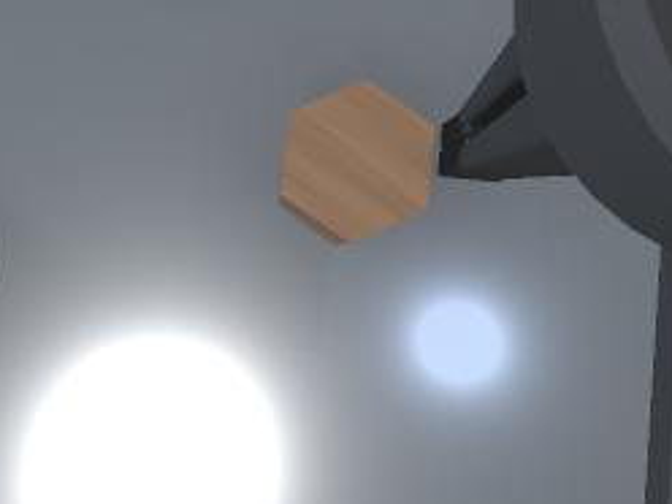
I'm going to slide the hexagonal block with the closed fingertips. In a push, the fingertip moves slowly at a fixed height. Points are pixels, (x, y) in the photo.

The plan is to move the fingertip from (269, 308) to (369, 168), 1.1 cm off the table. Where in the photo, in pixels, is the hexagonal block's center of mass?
(348, 169)

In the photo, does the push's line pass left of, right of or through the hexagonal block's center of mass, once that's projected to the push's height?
Right of it

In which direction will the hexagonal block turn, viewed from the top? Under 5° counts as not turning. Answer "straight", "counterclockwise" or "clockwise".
counterclockwise
